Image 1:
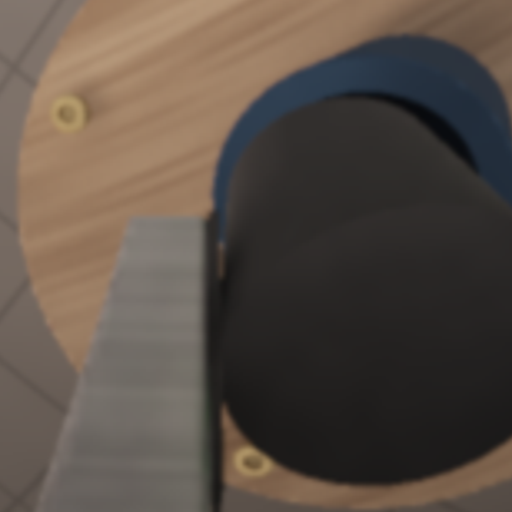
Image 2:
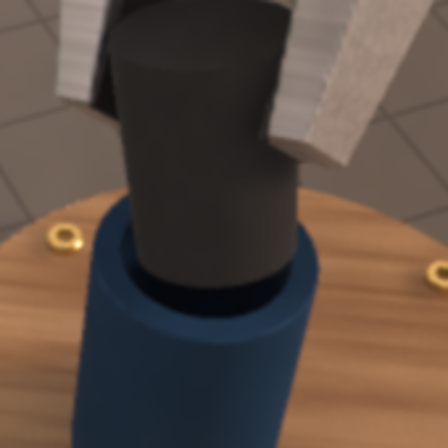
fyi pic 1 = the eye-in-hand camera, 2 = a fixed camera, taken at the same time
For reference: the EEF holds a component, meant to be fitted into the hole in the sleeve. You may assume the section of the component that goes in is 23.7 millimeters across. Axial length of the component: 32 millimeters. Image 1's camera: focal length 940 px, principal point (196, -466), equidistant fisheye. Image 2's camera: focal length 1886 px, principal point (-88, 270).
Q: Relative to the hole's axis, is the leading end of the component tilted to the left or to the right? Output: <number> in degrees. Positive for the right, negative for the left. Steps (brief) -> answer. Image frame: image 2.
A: Leading end at (216, 246)
30 mm back along its center line: (205, 48)
If it were straight, that would be at (246, 86)
The difference has a component of 48.1 px to the left
At about 7.81 px/mm, that's 48.1 / 7.81 = 6.2 mm
Its tail end leans asin(6.2 / 30) = 12° that way, so its leading end points to the right
Answer: 12
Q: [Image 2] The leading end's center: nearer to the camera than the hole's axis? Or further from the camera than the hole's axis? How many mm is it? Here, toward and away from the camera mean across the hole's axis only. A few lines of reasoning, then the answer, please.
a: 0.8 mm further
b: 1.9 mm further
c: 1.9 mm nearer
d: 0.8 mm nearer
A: Image 2: leading end at (216, 246), hole at (205, 254)
Image 1: leading end at (339, 196), hole at (362, 200)
Let g be the gap along the axis, d the offset away from image 2's camera, and s the offset to the right in image 2
s ≈ 1.2 mm
In image 2 it looks 1.3 mm out along the axis: 0.69 g + 0.73 d = 1.3
In image 1 it looks -2.2 mm across the axis (right is positive): 0.78 d - 0.63 s = -2.2
Solving: g = 3.8 mm, d = -1.9 mm
Answer: c
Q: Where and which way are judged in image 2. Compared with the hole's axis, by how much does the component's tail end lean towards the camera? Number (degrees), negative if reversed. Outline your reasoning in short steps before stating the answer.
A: If it were straight, the component would be seen about 44° from end-on
It's seen about 61° from end-on
Its tail end leans 61 - 44 = 17° further from the camera, so its leading end points nearer to the camera
Answer: -17
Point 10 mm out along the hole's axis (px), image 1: (348, 222)
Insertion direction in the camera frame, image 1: [0.29, 0.45, 0.84]
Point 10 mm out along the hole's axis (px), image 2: (214, 205)
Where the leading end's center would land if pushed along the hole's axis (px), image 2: (212, 265)
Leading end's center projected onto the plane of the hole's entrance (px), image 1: (345, 188)
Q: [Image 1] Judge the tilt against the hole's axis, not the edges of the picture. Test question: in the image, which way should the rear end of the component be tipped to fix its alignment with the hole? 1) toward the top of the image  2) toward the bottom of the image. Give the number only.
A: 1
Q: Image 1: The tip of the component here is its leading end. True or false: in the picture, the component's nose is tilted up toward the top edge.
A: True
